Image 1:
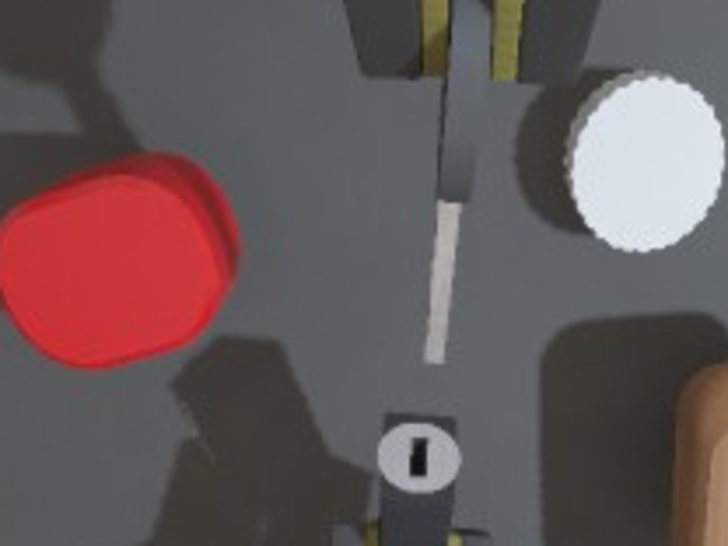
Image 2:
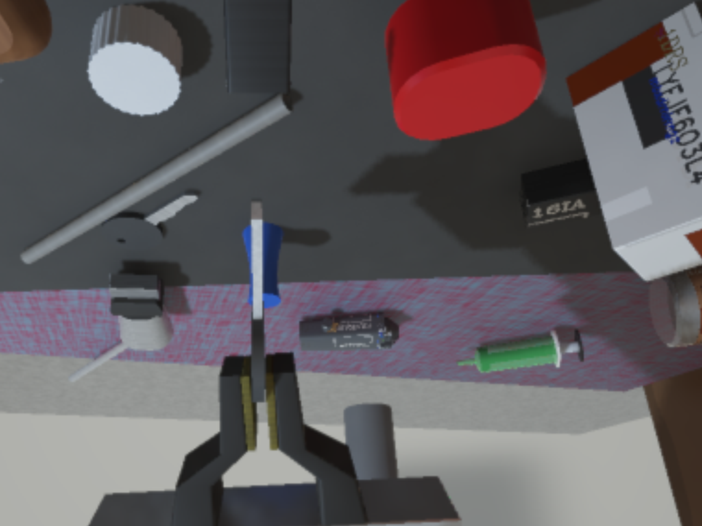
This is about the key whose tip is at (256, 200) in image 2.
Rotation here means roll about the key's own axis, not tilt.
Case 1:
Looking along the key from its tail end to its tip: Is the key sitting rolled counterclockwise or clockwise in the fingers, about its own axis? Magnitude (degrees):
0°

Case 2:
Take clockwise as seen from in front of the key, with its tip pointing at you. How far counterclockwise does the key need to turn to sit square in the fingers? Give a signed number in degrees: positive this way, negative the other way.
0

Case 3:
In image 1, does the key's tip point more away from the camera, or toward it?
away
